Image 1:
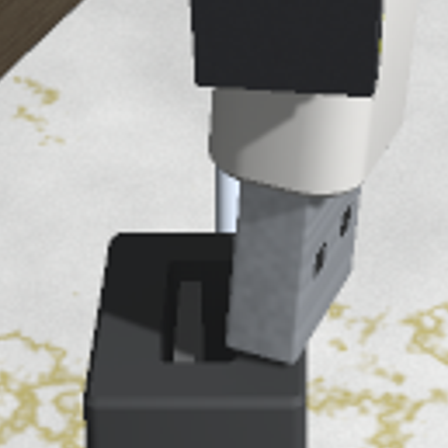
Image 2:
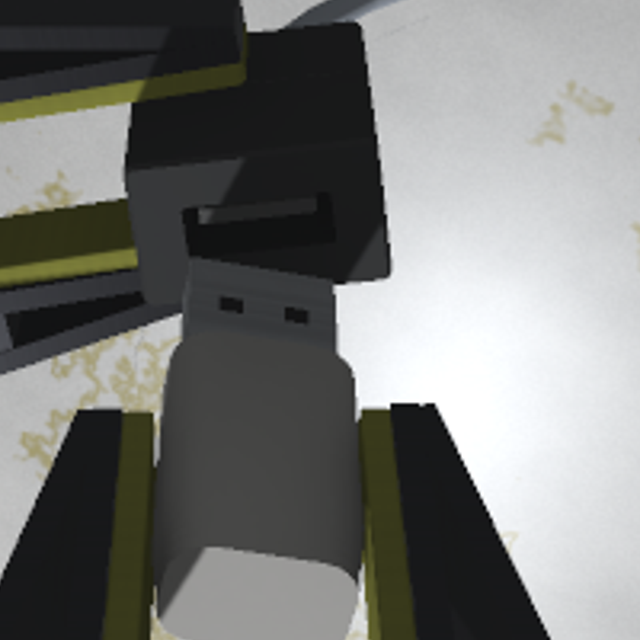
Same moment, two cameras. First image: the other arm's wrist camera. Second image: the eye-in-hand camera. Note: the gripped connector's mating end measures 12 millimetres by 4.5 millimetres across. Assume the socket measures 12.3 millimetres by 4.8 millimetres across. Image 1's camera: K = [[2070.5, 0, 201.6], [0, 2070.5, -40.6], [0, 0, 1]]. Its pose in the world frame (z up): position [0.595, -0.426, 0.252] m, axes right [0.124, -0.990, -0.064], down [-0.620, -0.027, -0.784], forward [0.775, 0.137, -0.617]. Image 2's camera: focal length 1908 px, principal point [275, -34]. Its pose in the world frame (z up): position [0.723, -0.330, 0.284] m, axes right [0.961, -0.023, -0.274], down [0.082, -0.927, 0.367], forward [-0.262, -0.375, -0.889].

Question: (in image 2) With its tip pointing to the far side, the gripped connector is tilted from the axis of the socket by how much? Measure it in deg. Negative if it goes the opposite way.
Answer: -6
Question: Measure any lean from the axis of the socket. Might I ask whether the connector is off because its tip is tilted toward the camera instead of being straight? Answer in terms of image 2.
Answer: Yes
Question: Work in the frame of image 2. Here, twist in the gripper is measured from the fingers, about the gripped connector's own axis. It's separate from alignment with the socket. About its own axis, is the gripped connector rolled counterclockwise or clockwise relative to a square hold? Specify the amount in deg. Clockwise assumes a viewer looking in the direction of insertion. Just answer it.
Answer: Clockwise, 12°
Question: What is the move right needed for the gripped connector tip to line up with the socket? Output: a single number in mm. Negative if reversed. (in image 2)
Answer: 0.1
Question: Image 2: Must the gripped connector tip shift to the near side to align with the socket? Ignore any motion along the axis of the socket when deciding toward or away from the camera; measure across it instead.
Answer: Yes
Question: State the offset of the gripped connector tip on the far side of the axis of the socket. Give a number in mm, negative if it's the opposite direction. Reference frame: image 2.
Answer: 5.7
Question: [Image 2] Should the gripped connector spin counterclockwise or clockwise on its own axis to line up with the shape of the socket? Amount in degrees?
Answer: Counterclockwise, 19°
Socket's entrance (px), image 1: [201, 309]
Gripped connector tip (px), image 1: [290, 309]
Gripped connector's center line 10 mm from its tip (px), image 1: [304, 170]
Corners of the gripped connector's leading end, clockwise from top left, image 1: [287, 256], [352, 273], [293, 367], [223, 348]
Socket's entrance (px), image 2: [259, 225]
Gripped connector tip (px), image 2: [258, 288]
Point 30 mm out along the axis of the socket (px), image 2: [261, 449]
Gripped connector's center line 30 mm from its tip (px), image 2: [257, 556]
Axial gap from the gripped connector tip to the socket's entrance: 0.4 mm
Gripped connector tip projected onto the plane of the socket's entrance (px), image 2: [258, 286]
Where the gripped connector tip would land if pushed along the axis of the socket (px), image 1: [290, 315]
